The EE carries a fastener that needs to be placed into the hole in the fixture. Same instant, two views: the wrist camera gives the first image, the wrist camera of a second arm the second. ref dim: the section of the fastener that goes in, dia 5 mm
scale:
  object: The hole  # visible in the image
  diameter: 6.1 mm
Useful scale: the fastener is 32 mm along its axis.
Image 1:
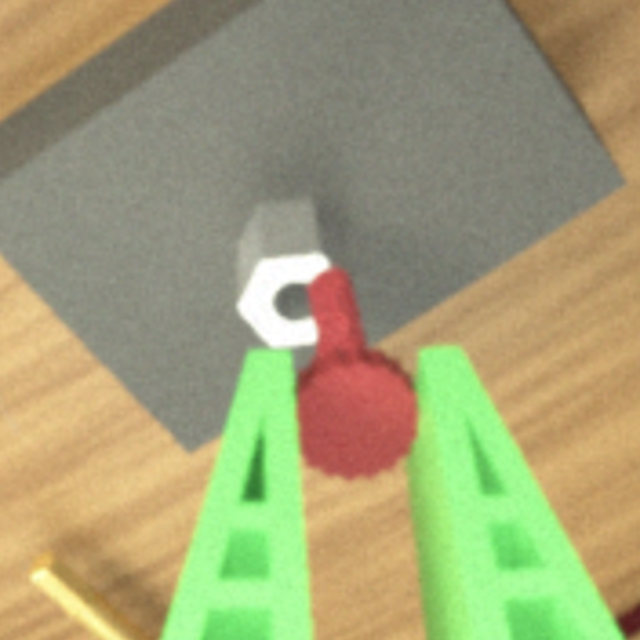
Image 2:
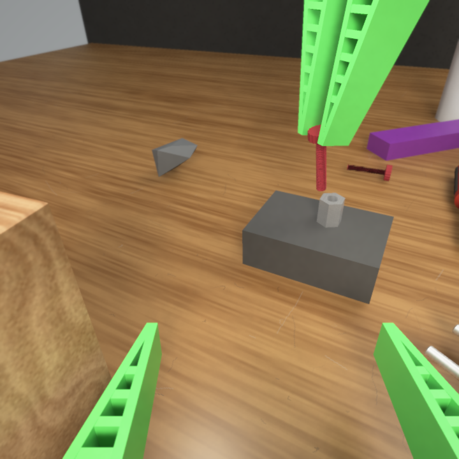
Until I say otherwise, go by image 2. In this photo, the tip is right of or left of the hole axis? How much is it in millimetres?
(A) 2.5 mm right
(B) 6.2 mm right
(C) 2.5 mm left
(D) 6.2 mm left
D

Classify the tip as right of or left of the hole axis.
left

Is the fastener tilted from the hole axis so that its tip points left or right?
right

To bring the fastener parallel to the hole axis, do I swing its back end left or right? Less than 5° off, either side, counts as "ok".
right

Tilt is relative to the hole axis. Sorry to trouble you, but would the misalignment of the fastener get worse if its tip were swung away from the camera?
Yes

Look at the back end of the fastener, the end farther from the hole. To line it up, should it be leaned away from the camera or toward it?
Away
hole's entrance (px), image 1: (296, 301)
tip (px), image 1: (330, 286)
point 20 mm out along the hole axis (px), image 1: (306, 405)
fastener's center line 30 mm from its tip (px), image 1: (353, 414)
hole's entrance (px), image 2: (332, 198)
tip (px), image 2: (321, 188)
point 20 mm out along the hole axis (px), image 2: (338, 162)
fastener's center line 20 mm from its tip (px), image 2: (321, 153)
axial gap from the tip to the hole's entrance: 5.5 mm
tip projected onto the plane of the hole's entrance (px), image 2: (320, 198)
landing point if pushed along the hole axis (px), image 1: (326, 261)

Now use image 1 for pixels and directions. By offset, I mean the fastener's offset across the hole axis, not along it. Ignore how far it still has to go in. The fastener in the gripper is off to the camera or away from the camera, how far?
To the camera, 4.9 mm.

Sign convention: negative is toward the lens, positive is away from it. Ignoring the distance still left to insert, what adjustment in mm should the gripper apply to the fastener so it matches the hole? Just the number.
4.9
